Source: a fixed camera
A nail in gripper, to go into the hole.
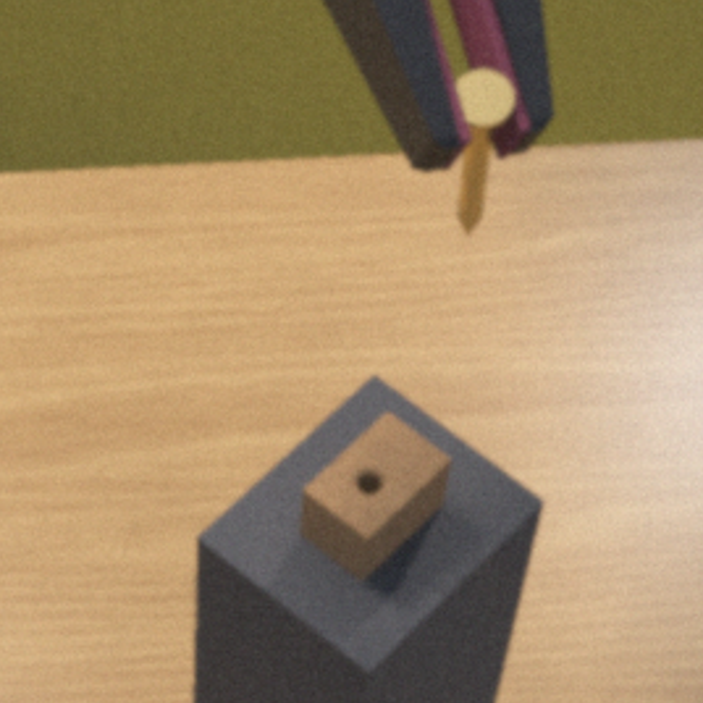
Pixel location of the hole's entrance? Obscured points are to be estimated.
(369, 482)

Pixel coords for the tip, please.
(467, 234)

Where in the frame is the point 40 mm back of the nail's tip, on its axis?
(481, 111)

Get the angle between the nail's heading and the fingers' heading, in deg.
79°

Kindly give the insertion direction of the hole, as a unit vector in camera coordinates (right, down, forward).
[-0.02, 0.43, 0.90]

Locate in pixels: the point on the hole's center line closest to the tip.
(401, 235)

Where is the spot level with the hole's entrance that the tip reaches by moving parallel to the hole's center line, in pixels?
(427, 480)

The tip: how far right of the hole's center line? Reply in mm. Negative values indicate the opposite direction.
11

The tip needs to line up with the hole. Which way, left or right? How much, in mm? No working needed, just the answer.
left, 11 mm

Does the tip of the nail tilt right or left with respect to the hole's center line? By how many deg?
right, 2°

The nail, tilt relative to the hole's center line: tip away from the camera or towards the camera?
away

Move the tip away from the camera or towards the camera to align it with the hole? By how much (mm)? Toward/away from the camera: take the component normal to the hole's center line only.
towards, 2 mm

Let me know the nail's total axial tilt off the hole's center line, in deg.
11°
